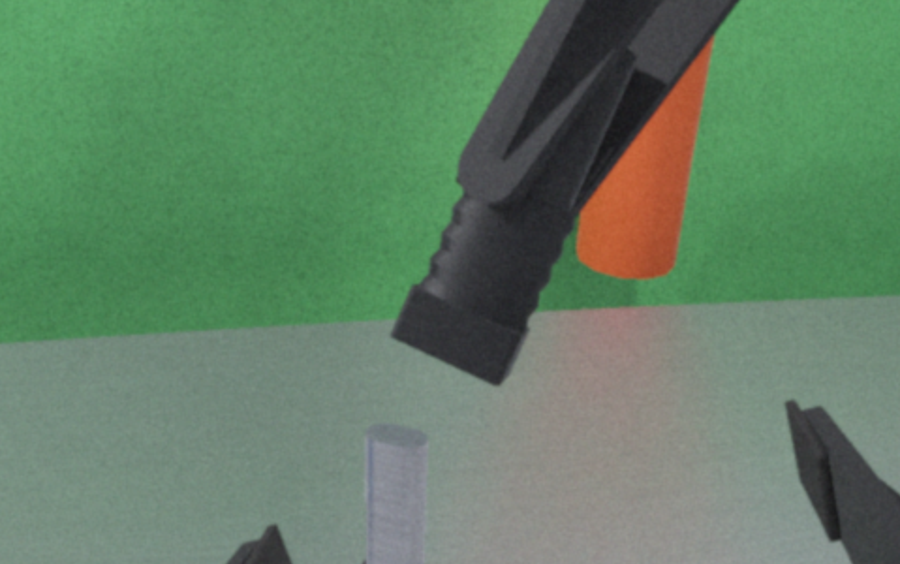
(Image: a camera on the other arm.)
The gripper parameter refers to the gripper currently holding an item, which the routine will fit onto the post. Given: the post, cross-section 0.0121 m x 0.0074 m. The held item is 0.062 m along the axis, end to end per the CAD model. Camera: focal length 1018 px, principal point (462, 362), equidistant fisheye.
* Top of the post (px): (396, 435)
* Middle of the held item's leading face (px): (451, 356)
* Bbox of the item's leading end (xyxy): [387, 328, 509, 388]
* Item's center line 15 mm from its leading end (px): (484, 280)
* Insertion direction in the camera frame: [-0.05, 0.89, 0.45]
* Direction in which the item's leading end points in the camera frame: [-0.40, 0.90, 0.18]
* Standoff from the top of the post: 17 mm
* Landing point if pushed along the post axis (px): (447, 436)
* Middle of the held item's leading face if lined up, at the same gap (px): (398, 355)
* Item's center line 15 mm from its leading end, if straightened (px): (454, 279)
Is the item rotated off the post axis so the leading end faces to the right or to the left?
Left
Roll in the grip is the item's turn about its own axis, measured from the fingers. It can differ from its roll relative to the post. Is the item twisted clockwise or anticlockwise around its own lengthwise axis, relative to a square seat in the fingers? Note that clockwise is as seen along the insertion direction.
Anticlockwise
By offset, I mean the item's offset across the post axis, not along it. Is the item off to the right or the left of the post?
It's off to the right.
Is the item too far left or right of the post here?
right
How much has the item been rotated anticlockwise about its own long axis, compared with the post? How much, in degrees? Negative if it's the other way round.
+6
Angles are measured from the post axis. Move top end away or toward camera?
toward
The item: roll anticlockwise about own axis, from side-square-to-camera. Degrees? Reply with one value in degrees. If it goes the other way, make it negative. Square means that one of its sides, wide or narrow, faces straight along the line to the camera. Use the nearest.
-7
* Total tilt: 26 deg
